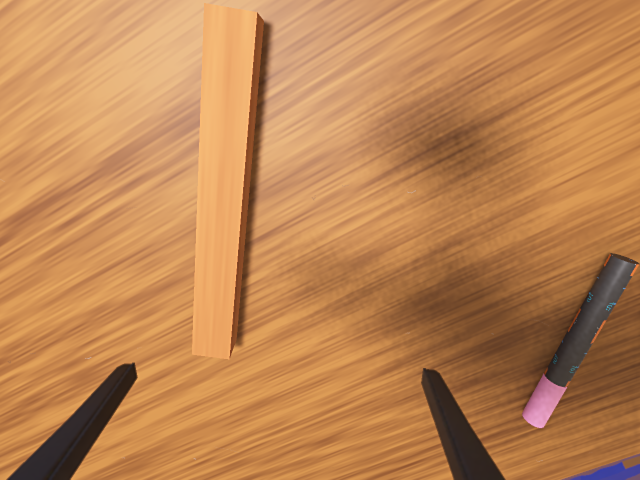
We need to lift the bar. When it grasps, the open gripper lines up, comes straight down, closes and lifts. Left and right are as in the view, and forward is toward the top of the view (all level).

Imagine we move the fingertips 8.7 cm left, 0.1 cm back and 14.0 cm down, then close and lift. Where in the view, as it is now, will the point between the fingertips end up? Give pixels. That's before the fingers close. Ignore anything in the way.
(161, 210)

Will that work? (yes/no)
no
